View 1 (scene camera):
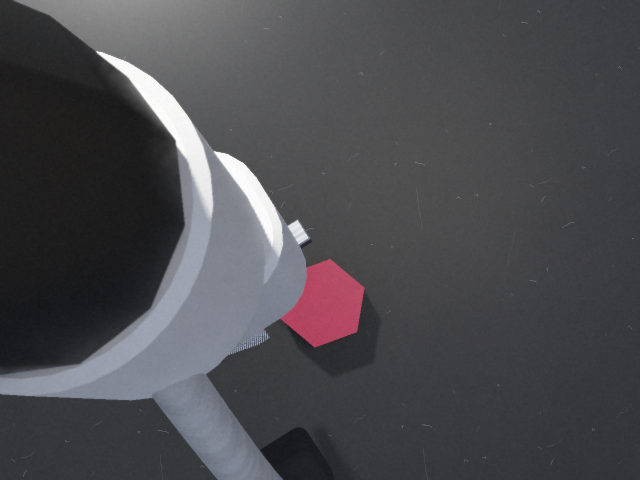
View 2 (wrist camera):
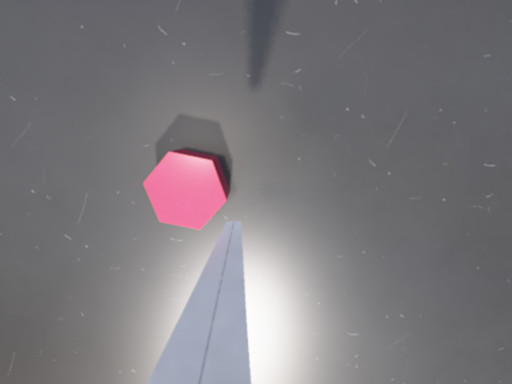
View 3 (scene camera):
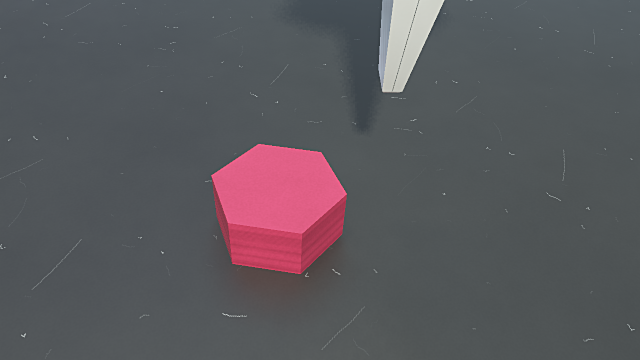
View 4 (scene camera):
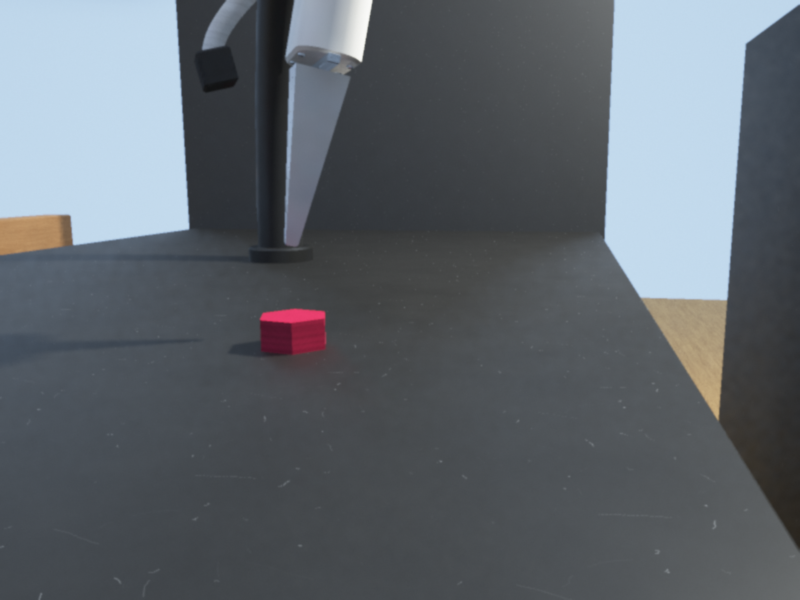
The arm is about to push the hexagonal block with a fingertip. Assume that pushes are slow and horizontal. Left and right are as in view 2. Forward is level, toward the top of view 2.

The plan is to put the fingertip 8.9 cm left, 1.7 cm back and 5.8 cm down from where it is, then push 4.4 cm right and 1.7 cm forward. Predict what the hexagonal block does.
It slides along with almost no turn.
